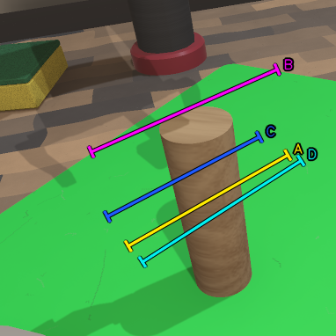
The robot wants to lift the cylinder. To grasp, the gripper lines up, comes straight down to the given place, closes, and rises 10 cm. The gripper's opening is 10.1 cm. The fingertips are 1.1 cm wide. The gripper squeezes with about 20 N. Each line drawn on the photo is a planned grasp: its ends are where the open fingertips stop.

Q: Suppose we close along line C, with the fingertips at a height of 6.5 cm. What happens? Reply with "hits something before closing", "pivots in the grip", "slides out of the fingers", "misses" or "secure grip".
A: slides out of the fingers
